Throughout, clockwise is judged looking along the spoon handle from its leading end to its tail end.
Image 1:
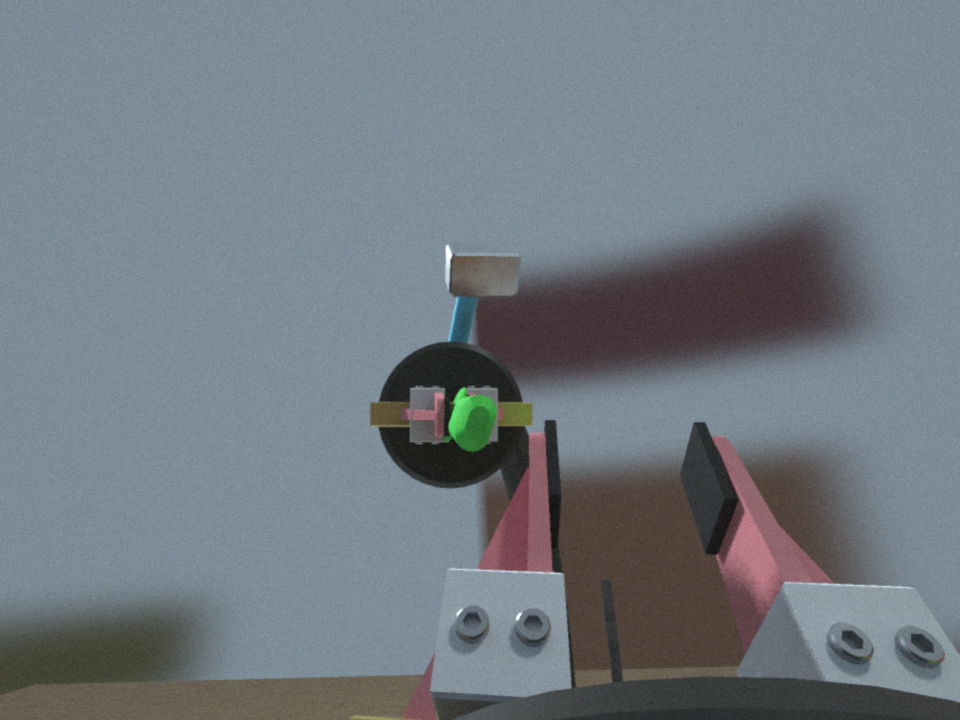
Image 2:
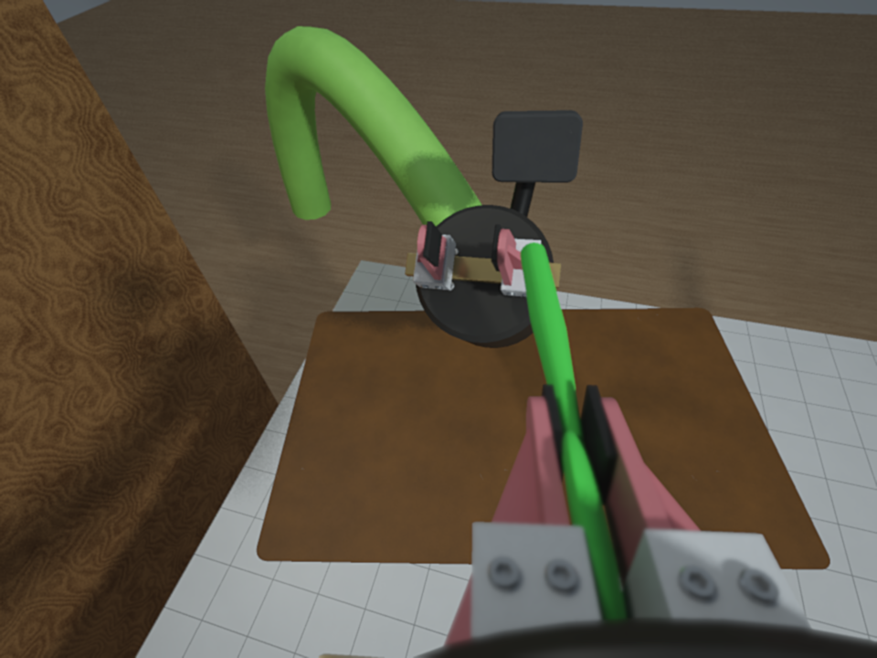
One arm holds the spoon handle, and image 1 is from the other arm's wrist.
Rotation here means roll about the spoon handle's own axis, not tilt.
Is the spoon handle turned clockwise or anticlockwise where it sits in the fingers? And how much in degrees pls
clockwise, 19 degrees

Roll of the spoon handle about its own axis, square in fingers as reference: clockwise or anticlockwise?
clockwise
